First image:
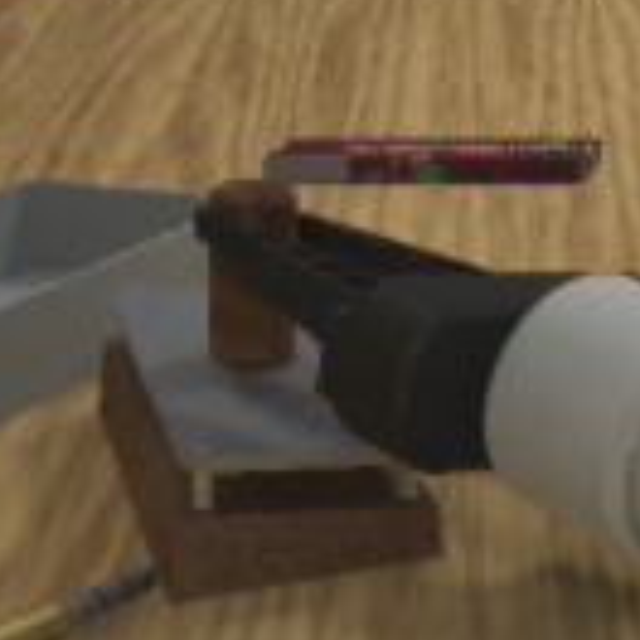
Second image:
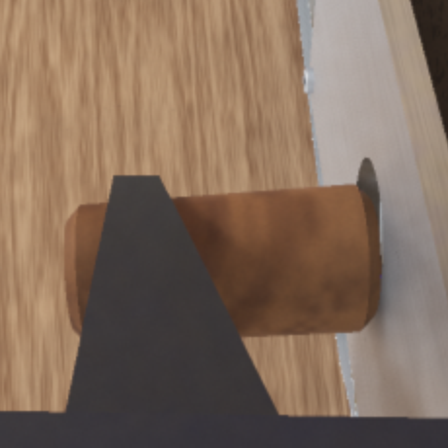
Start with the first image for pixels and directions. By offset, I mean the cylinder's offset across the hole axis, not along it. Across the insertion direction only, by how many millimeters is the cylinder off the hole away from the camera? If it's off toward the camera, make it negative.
-3.9 mm
